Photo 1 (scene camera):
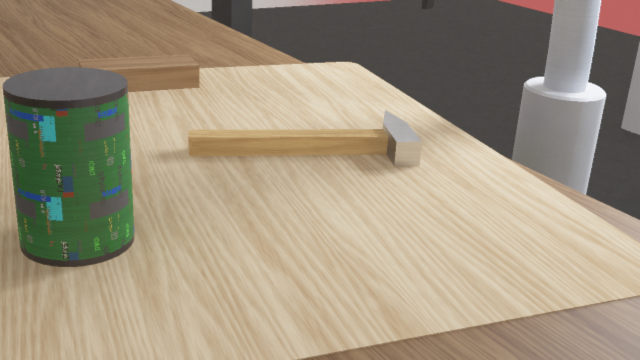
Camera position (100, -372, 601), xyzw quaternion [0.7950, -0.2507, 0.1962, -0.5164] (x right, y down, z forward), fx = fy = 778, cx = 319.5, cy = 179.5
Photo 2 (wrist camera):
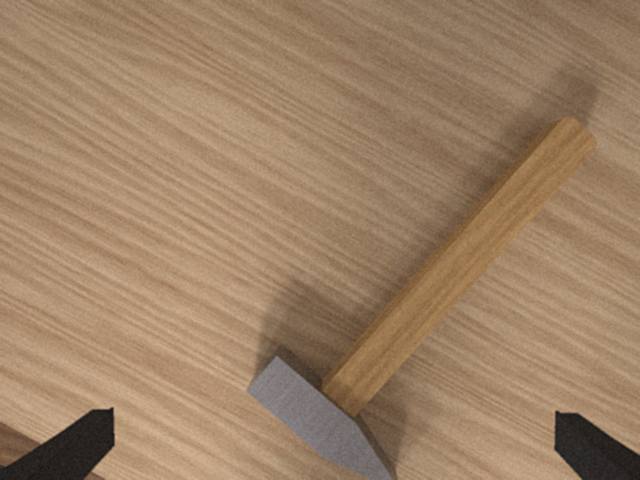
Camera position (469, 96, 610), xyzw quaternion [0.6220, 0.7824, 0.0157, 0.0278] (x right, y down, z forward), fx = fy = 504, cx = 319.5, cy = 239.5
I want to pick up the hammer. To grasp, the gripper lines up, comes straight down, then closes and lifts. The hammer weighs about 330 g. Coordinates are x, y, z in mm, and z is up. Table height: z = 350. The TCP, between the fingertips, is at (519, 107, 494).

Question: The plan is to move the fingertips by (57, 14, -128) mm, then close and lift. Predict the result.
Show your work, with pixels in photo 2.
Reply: Open fingertips: (230, 431) and (439, 433)
Their height above the table: 16 mm
Way in: clear.
The fingers overlap it by 7 mm from their tips.
Width at the pads: 35 mm
Once gripped, the pads press on it about 10° from head-on.
Weight: about 330 g
Center of mass: (334, 395), 17 mm horizontally from the middle of where it's gripped
The pads can hold that.
Answer: It's held firmly, and lifts cleanly.

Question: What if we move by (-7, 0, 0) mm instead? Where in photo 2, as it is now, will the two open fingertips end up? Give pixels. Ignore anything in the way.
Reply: (120, 398) and (562, 401)
